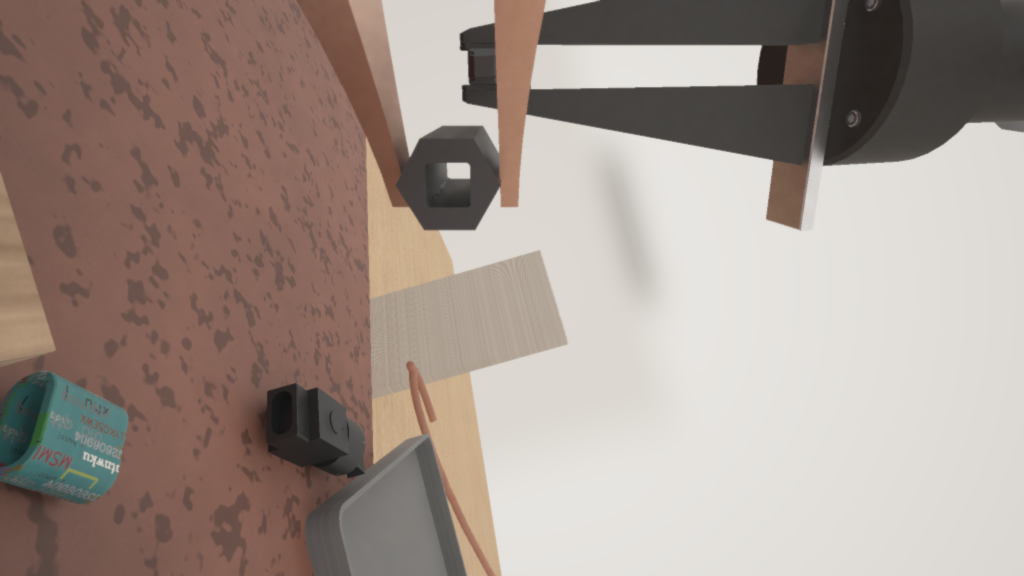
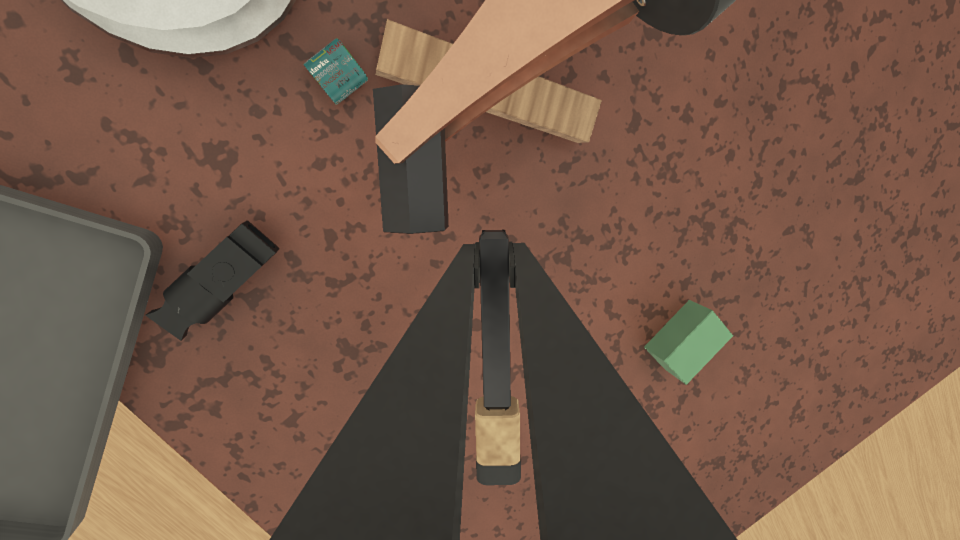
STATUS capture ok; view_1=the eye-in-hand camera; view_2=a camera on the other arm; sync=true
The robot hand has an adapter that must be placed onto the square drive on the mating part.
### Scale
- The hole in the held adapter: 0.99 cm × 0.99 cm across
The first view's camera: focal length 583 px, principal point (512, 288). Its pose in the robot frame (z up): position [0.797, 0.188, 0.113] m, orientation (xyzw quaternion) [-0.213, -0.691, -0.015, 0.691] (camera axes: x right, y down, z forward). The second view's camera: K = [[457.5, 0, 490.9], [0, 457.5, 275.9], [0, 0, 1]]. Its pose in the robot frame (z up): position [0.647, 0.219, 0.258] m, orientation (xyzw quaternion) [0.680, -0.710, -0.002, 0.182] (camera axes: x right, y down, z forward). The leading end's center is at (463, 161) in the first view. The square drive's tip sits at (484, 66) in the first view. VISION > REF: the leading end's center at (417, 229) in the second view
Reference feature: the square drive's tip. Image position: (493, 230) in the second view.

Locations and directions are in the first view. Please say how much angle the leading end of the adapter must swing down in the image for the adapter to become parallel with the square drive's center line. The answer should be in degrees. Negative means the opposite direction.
0

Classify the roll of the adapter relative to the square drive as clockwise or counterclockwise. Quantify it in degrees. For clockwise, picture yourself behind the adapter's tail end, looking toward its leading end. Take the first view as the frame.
1° clockwise

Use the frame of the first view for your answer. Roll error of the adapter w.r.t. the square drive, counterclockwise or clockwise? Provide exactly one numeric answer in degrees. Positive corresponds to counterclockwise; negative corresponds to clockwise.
-1

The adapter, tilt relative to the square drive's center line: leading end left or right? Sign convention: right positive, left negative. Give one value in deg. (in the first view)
0

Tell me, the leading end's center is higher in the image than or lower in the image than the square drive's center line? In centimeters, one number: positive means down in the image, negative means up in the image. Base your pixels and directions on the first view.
2.63

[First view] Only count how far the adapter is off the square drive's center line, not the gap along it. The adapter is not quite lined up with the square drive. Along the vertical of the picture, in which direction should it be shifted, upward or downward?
Upward
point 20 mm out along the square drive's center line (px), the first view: (480, 63)
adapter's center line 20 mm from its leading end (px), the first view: (457, 170)
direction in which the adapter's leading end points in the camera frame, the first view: [0.00, -0.33, 0.95]
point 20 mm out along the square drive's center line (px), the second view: (492, 168)
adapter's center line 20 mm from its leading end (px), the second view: (413, 169)
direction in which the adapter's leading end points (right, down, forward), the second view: [0.02, 0.98, 0.22]
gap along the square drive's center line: 0.01 cm
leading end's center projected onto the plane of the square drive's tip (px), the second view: (417, 230)
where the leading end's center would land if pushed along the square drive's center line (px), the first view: (463, 161)
